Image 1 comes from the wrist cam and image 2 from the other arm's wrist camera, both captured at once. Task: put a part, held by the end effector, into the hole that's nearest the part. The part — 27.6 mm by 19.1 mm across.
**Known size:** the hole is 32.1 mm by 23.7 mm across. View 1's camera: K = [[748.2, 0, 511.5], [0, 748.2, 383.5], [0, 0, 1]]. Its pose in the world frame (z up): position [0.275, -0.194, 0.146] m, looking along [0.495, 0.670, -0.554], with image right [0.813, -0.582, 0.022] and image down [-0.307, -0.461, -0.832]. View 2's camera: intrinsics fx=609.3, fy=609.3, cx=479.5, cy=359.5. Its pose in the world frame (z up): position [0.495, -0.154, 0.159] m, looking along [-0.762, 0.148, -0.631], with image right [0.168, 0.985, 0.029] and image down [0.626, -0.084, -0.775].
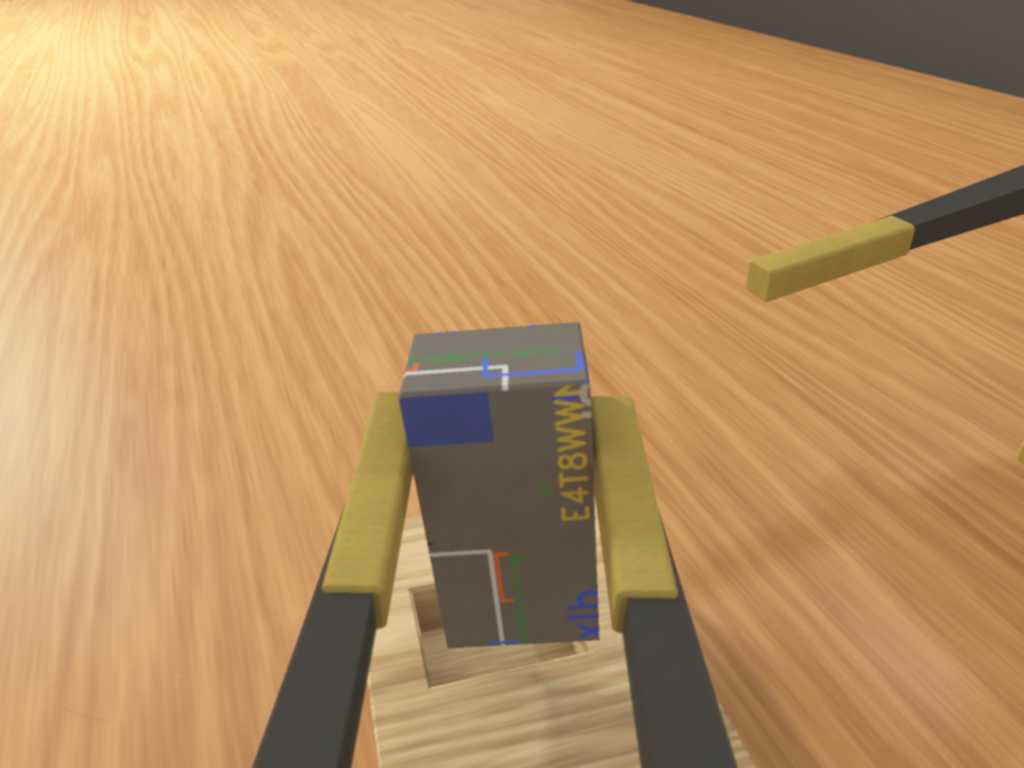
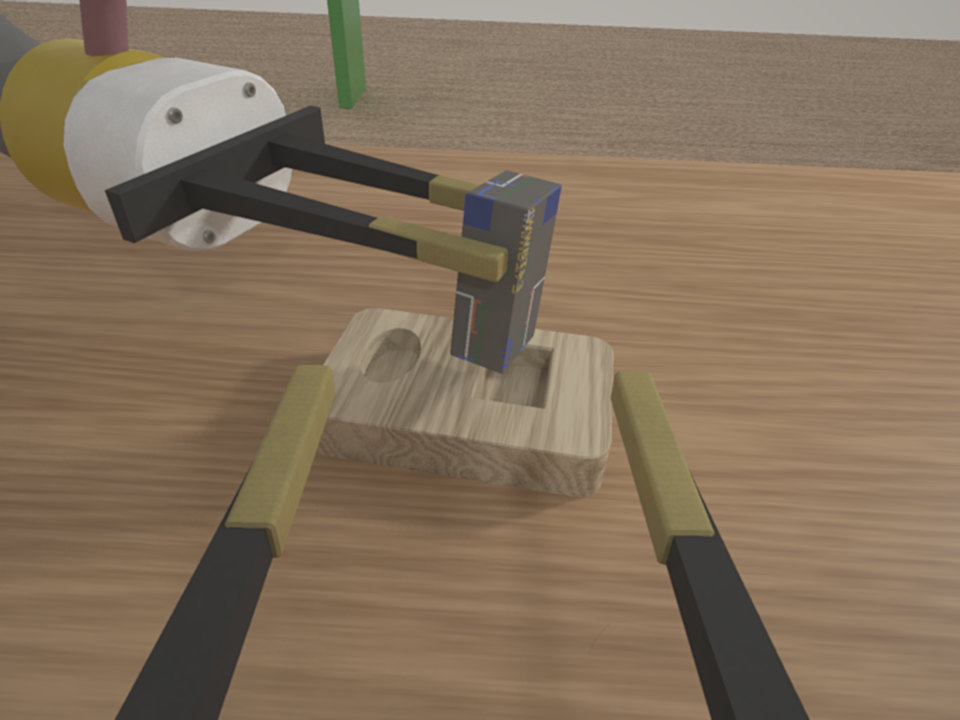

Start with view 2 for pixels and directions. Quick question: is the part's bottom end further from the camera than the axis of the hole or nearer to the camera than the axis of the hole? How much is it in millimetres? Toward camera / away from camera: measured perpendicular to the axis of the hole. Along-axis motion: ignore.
Nearer, 2 mm
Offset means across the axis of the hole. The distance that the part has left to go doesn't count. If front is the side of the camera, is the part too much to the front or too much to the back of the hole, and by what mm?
Too much to the front, 2 mm.
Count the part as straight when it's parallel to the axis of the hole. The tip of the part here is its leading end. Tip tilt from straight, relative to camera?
5° toward the camera.
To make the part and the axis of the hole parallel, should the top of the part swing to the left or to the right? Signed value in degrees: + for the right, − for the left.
-4
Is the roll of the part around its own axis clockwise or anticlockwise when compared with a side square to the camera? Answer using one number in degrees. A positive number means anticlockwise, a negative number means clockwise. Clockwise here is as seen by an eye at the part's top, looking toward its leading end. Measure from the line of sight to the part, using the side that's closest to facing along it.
-20
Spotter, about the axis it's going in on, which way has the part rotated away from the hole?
Clockwise
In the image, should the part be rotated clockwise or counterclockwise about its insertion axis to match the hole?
counterclockwise
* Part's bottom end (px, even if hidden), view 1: (523,605)
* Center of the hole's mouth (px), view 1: (497,618)
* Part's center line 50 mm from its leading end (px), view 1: (498,384)
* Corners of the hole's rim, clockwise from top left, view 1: (412,590), (553,562), (590,648), (431,684)
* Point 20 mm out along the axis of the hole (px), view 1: (499,550)
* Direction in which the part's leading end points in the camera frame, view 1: [0.09, 0.85, 0.52]
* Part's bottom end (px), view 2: (493,346)
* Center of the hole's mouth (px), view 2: (514,371)
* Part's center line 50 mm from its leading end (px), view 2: (513,205)
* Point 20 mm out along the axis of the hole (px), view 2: (518,326)
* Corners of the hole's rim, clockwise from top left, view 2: (489,340), (551,348), (543,406), (473,396)
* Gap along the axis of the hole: 12 mm
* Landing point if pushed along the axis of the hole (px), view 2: (491,373)
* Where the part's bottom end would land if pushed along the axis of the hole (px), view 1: (521,646)
